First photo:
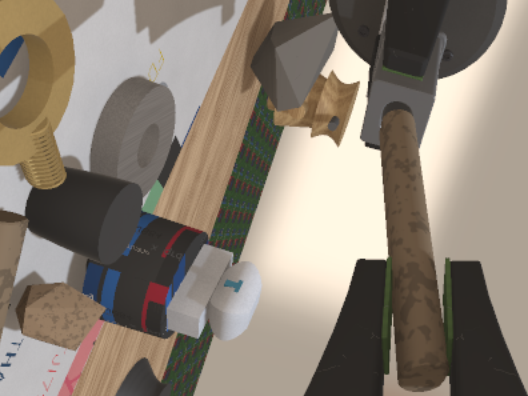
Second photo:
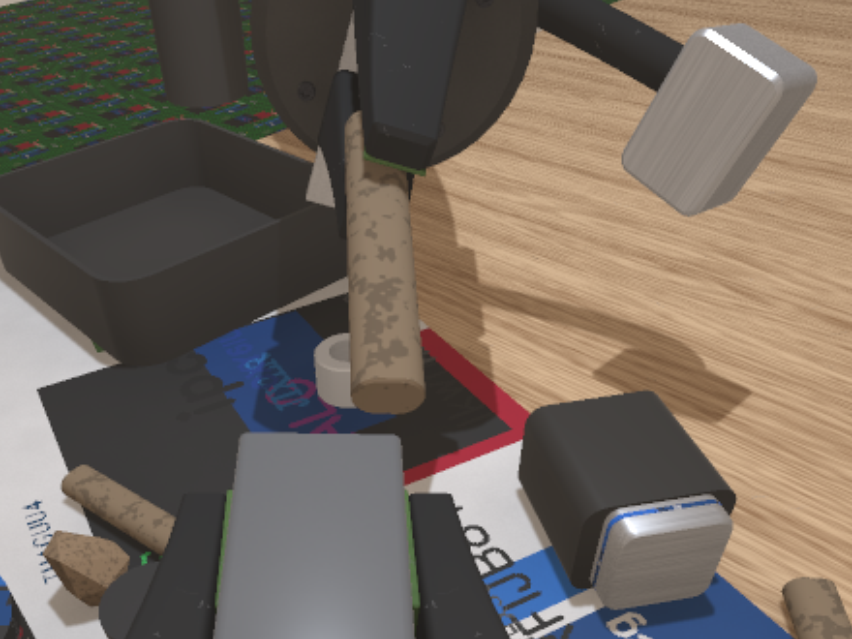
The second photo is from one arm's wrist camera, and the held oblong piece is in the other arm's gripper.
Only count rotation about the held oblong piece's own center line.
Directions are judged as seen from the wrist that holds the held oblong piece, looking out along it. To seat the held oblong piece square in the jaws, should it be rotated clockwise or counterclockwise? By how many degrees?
Counterclockwise, 12°

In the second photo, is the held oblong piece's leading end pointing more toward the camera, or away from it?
Toward

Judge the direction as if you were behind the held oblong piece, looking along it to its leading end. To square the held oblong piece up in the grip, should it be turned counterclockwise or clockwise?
Counterclockwise

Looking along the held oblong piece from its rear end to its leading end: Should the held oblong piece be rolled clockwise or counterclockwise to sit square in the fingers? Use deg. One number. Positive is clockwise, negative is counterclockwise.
-12
